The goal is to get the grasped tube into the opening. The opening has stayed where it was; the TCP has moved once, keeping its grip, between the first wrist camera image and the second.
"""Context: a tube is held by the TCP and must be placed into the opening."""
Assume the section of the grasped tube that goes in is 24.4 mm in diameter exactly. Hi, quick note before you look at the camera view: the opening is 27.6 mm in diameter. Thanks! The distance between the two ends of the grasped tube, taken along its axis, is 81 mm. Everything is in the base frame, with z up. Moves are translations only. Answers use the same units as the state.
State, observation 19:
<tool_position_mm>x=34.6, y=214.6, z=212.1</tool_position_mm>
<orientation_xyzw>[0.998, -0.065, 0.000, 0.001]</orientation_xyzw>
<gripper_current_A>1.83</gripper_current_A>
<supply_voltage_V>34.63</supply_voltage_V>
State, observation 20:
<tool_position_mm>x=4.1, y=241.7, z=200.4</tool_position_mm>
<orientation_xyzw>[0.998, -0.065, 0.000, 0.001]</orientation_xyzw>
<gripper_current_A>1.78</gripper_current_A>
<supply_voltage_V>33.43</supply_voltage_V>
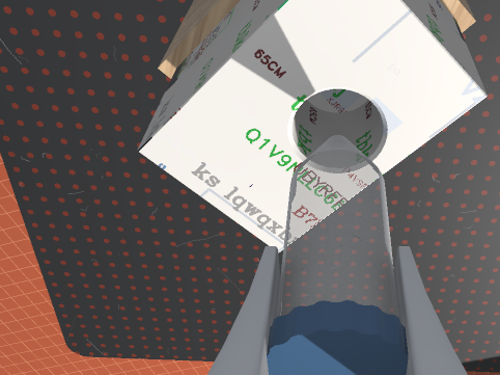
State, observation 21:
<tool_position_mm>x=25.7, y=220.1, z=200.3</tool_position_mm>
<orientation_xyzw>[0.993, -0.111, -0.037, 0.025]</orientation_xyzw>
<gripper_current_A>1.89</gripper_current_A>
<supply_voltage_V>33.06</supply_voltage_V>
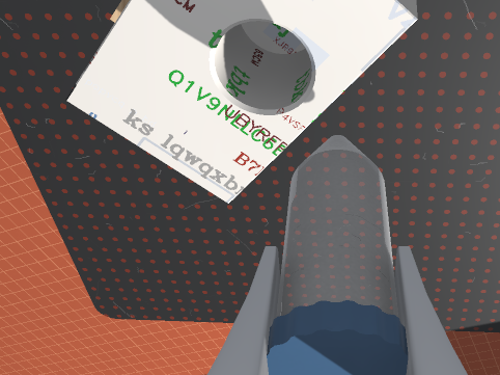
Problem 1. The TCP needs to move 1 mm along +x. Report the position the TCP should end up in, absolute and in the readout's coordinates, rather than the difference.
x=26.7, y=220.1, z=200.3
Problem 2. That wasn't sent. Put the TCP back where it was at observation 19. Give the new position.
x=34.6, y=214.6, z=212.1
